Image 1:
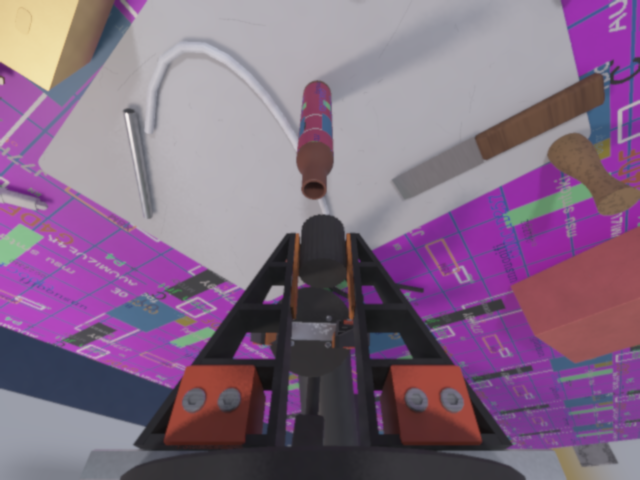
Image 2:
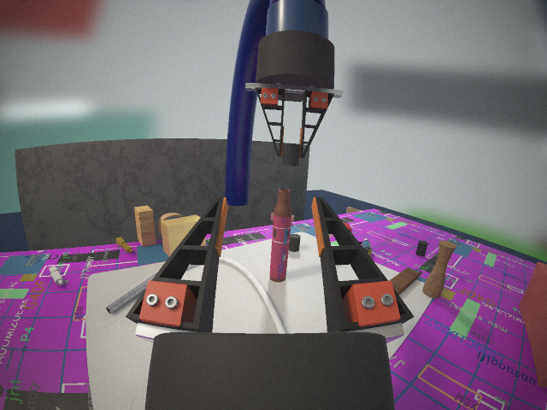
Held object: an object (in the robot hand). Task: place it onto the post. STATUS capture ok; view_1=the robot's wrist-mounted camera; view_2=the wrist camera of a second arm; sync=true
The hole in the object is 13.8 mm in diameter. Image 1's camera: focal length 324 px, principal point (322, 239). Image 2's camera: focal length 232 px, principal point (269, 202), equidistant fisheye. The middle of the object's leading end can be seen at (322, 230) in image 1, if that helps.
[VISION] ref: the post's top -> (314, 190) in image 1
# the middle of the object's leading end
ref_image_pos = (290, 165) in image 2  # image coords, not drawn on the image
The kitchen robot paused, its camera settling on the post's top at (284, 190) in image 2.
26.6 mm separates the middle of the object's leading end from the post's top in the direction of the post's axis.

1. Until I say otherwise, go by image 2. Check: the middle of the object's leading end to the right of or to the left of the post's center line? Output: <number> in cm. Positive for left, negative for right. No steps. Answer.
-0.42

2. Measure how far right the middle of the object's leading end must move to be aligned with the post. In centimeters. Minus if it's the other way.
-0.42
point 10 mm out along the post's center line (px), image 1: (313, 203)
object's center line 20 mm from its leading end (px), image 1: (322, 268)
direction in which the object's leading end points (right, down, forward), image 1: [0.00, -0.72, 0.69]
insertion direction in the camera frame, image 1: [0.00, -0.72, 0.69]
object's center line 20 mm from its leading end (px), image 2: (291, 146)
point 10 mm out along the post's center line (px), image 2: (285, 180)
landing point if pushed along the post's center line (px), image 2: (288, 190)
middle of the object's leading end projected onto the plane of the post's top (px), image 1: (323, 190)

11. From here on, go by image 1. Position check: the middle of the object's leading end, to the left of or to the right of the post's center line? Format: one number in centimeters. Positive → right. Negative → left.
0.42
